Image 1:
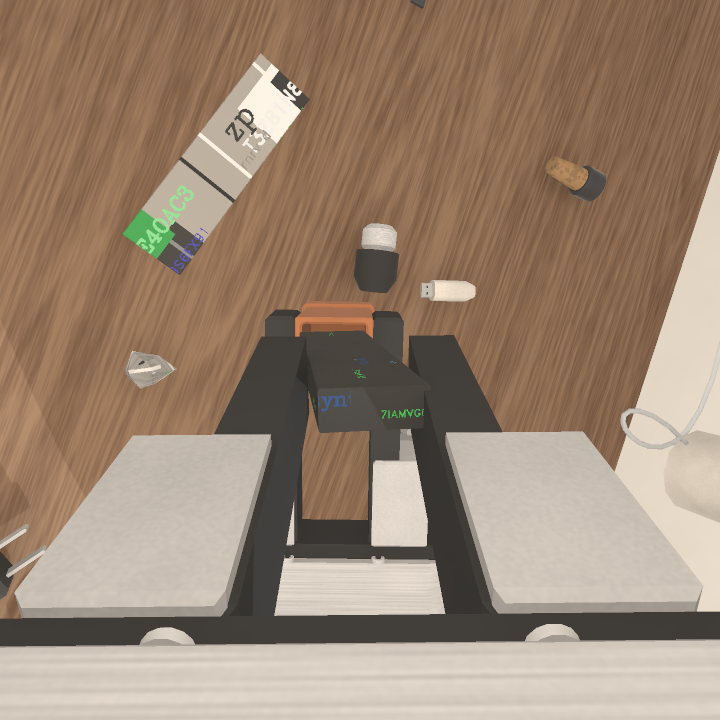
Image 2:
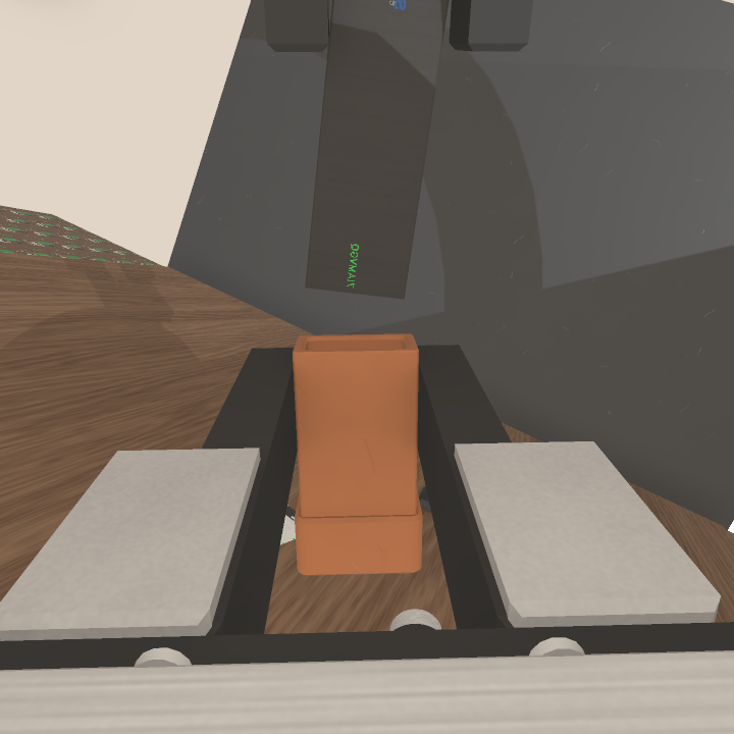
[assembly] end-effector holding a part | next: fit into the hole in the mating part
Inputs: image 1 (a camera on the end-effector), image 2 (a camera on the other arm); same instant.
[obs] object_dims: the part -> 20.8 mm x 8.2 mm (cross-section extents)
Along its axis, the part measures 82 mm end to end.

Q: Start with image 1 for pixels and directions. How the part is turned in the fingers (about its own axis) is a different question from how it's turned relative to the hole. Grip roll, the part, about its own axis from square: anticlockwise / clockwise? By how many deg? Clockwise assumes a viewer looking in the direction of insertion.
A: 0 degrees
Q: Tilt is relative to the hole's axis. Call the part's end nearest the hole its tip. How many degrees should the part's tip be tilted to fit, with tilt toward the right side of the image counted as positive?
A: 8°
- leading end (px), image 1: (332, 344)
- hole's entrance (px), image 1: (333, 338)
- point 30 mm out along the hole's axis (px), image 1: (329, 351)
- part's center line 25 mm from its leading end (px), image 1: (340, 356)
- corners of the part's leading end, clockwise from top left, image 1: (299, 332), (364, 330), (364, 355), (300, 357)
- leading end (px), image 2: (354, 289)
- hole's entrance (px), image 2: (355, 342)
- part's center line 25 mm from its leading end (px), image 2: (369, 166)
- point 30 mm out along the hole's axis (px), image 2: (353, 200)
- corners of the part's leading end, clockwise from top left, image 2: (306, 280), (400, 291), (404, 299), (304, 287)
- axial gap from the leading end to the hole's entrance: 12 mm
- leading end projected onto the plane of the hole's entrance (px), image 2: (355, 342)
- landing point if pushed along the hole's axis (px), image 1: (333, 339)
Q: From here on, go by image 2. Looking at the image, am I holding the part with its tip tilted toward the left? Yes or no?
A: Yes
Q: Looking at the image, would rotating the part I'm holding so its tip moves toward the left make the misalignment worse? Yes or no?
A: Yes
